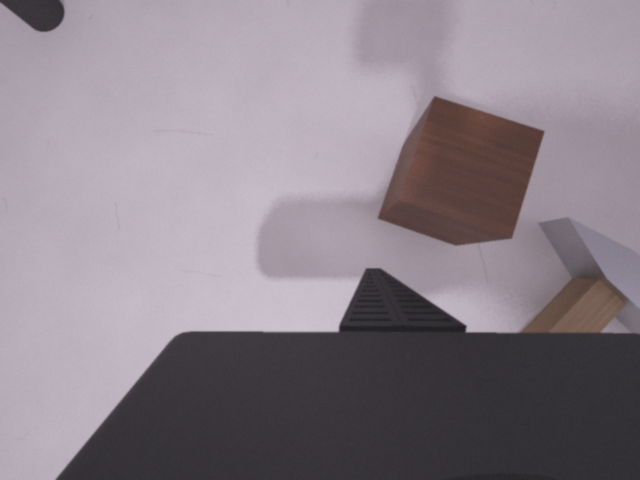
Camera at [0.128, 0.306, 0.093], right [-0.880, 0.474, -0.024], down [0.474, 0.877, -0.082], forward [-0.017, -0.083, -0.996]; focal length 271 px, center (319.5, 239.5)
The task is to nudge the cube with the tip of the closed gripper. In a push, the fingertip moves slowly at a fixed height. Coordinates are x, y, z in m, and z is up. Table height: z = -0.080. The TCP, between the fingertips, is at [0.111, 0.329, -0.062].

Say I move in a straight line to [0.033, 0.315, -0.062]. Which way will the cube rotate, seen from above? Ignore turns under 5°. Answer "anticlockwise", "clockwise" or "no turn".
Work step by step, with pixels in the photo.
The push goes from [372, 282] to [479, 197].
In the photo, it goes mostly right.
The center of mass is at [446, 182]. Projected to the push's height, it's at [440, 186].
The push's line passes below the center of mass.
Pushing right, below the center of mass, turns it counterclockwise.
Answer: anticlockwise
